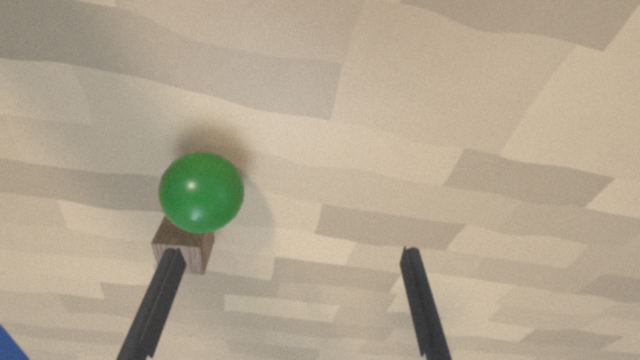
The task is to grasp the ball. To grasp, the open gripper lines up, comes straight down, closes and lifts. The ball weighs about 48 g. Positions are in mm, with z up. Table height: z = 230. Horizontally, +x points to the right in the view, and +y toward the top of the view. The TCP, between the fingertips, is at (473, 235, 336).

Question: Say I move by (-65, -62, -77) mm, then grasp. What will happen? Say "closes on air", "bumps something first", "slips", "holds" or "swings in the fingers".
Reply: slips
